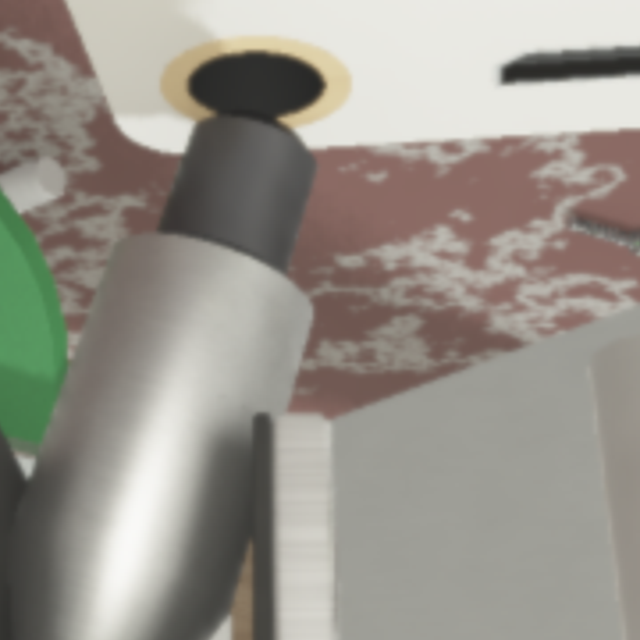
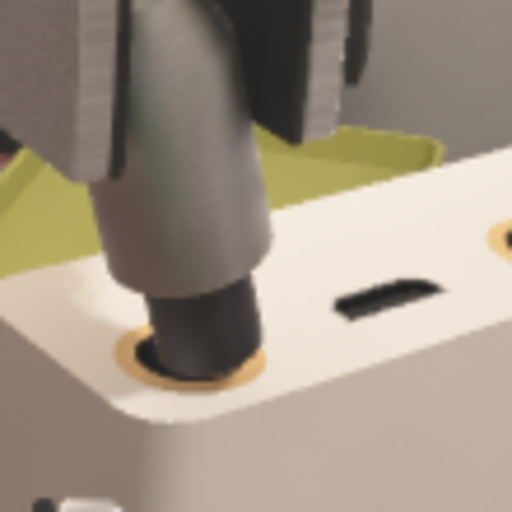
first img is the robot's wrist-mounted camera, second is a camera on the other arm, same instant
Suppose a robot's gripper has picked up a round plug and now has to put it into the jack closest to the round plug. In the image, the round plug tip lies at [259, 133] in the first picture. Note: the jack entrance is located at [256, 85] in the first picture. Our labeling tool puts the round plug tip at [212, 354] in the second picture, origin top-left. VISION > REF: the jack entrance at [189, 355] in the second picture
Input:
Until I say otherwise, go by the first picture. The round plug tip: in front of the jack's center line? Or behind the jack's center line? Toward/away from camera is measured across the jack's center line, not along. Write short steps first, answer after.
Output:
The first picture: tip at [259, 133], jack at [256, 85]
The second picture: tip at [212, 354], jack at [189, 355]
Let g be the gap along the axis, d the offset away from the first picture's camera, and s the offset to the right in the first picture
s ≈ 0.2 mm
In the first picture it looks 4.0 mm out along the axis: 0.87 g + 0.5 d = 4.0
In the second picture it looks 0.2 mm out along the axis: 0.88 g - 0.41 d + 0.24 s = 0.2
Solving: g = 2.2 mm, d = 4.3 mm
So: Behind
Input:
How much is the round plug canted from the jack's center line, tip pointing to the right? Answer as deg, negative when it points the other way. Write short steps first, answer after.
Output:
Tip at [259, 133]
30 mm back along its center line: [148, 480]
If it were straight, that would be at [261, 495]
The difference has a component of 113.4 px to the left
At about 13.38 px/mm, that's 113.4 / 13.38 = 8.5 mm
Its tail end leans asin(8.5 / 30) = 16° that way, so its tip points to the right
So: 16
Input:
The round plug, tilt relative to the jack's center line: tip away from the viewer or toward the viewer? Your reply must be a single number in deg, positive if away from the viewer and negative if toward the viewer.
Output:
-2
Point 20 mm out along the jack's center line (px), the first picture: [257, 314]
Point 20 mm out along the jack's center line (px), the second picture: [202, 184]
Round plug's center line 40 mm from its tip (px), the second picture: [140, 21]
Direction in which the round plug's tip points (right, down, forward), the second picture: [0.21, 0.91, 0.37]
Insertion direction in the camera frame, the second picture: [-0.04, 0.97, 0.24]
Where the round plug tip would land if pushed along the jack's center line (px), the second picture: [211, 373]
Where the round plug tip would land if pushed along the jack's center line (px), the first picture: [259, 110]
